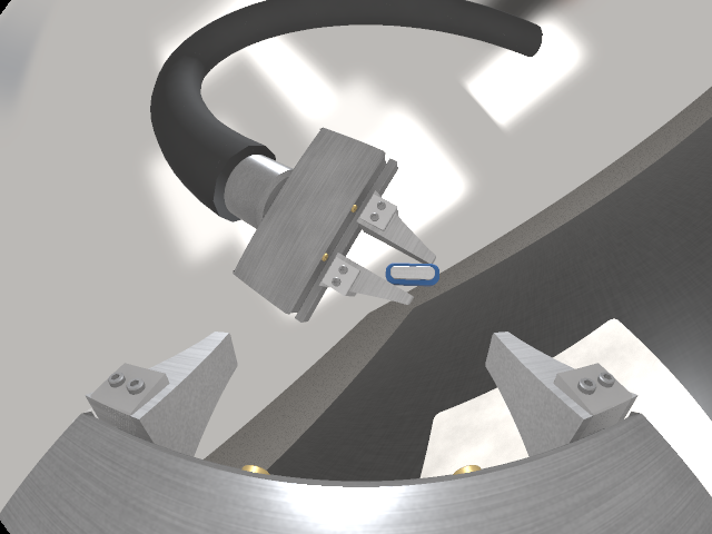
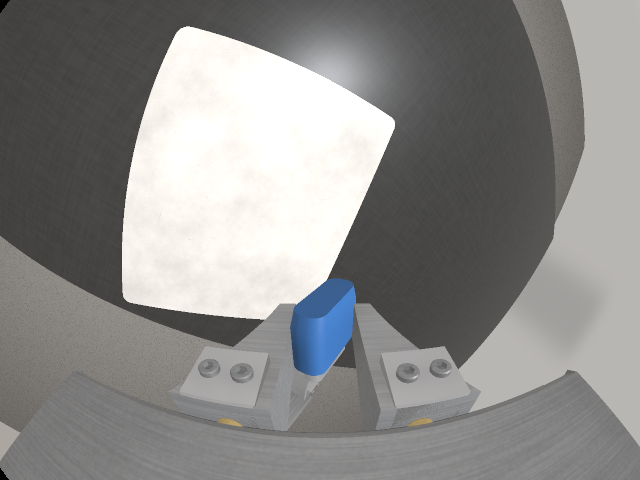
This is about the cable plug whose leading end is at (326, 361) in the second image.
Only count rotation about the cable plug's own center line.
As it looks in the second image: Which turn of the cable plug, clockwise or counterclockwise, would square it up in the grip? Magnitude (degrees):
Counterclockwise, 28°
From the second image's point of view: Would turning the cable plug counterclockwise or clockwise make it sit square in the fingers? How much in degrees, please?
Counterclockwise, 28°
